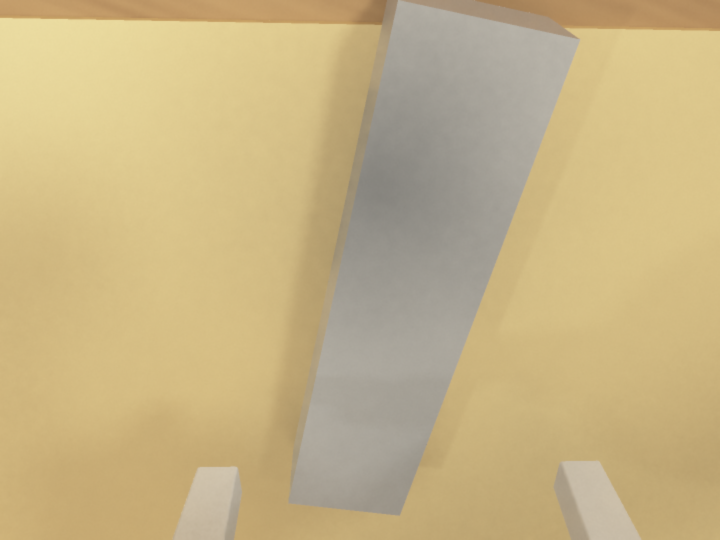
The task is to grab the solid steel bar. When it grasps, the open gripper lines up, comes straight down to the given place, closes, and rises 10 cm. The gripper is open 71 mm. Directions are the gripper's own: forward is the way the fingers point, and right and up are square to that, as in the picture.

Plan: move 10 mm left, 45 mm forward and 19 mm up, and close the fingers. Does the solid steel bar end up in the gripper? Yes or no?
Yes
